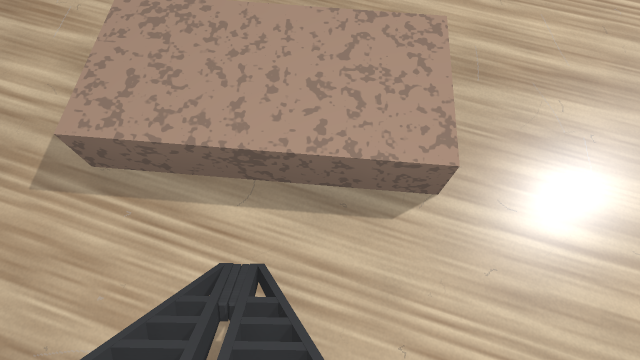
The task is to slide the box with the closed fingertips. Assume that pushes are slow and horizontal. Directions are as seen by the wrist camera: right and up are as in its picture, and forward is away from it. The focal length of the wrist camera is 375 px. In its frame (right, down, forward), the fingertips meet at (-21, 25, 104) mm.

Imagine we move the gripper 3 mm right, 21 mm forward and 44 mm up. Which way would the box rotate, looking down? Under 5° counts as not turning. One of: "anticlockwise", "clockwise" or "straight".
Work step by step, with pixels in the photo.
The push goes from (242, 271) to (265, 123).
In the photo, it goes mostly up.
The center of mass is at (272, 90). Projected to the push's height, it's at (273, 96).
The push's line passes through the center of mass.
Pushing up, through the center of mass, slides it with almost no turn.
Answer: straight
